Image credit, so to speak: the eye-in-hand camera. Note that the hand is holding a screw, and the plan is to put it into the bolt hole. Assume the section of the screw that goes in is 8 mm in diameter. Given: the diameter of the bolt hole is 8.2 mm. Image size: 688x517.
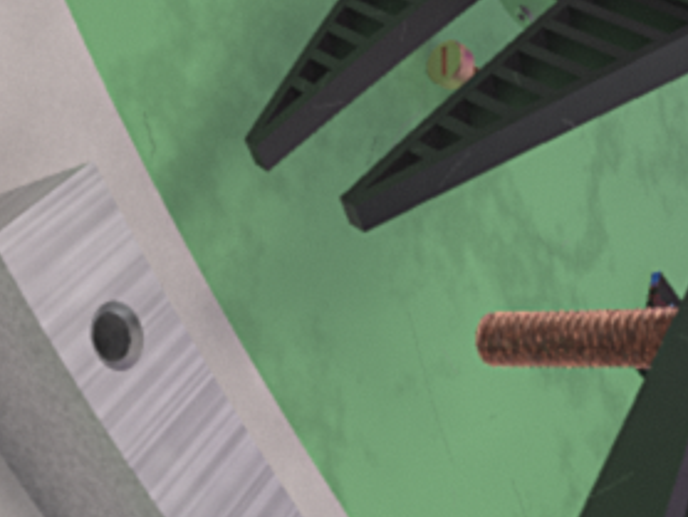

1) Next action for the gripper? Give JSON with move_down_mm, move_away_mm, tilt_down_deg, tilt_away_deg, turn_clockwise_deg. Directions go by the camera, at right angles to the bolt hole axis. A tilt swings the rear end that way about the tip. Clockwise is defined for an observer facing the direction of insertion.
{"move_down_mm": -9.8, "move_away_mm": -16.4, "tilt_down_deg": -7, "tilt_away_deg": 6, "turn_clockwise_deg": 0}
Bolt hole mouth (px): [117, 335]
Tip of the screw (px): [490, 339]
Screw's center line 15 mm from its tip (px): [577, 338]
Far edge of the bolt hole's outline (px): [135, 333]

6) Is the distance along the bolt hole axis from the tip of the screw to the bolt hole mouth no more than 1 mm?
No
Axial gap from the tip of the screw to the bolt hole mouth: 63 mm
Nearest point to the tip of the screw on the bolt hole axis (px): [410, 280]
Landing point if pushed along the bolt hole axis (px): [198, 382]
